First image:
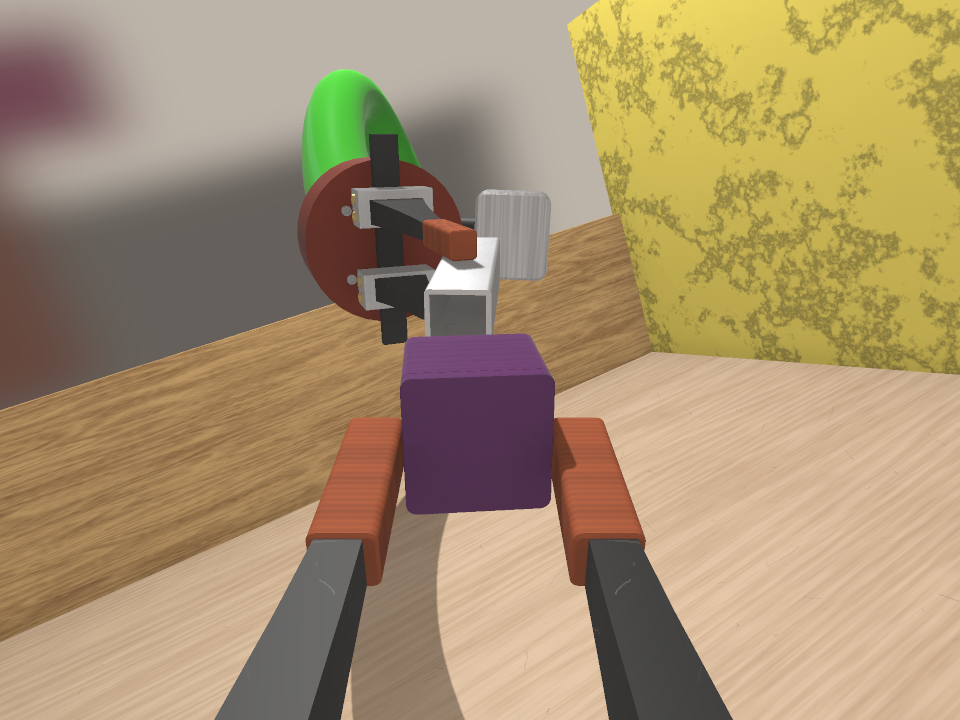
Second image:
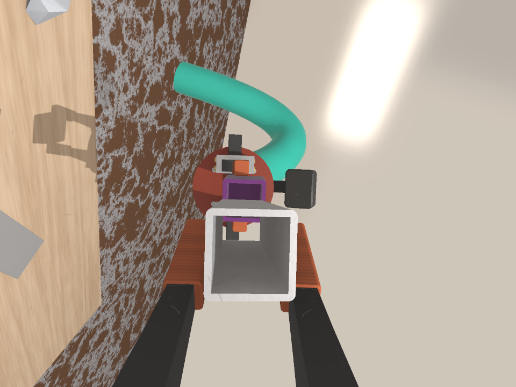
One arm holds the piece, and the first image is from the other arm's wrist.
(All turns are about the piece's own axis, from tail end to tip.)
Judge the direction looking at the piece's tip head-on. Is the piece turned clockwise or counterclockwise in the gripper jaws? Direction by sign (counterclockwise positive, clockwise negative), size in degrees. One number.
-1
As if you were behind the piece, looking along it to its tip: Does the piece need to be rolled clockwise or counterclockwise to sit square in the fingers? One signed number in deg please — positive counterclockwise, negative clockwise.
-1
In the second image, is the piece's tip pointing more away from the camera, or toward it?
Away
